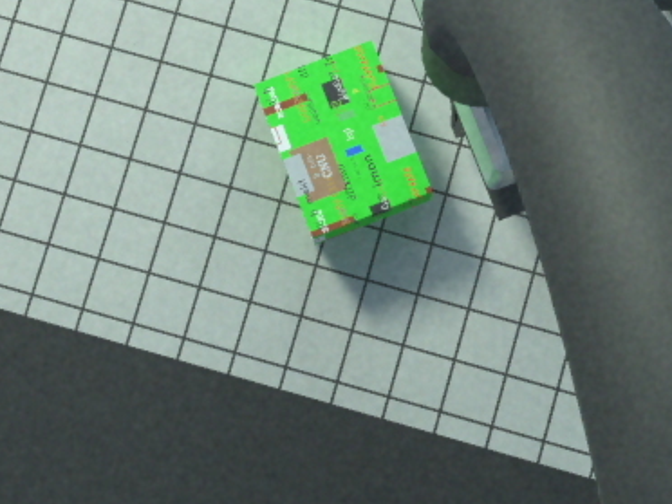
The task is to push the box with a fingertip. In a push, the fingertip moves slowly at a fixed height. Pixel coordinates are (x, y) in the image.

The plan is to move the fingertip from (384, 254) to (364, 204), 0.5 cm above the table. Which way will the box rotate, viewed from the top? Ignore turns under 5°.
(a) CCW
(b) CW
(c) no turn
c
